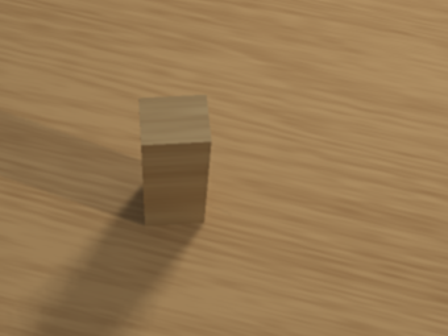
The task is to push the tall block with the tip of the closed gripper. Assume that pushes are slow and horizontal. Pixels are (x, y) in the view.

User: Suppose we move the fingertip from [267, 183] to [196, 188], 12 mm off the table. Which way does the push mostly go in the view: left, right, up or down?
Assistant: left

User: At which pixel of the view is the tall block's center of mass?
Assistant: [173, 164]

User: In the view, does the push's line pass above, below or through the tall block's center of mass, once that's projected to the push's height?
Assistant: Through it

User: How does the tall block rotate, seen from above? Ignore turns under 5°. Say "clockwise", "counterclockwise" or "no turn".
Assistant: no turn
